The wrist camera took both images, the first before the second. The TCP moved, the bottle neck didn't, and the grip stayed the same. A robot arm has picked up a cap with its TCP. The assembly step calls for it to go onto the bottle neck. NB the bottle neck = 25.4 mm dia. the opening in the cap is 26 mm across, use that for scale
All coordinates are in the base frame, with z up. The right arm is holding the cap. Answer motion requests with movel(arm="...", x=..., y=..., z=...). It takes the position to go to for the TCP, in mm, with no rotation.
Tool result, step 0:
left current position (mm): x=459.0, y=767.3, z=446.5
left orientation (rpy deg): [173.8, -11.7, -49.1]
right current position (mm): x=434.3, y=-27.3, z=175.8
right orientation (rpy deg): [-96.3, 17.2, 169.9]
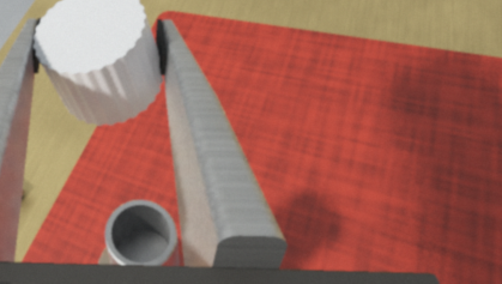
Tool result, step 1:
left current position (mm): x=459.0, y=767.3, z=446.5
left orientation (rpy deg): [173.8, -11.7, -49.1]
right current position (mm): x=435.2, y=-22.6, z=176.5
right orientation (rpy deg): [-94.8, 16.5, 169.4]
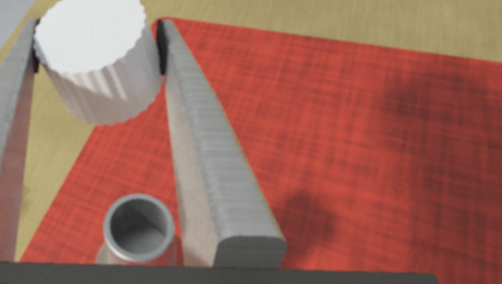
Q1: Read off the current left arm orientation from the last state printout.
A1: [173.8, -11.7, -49.1]

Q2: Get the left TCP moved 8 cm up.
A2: movel(arm="left", x=459.0, y=767.3, z=526.5)
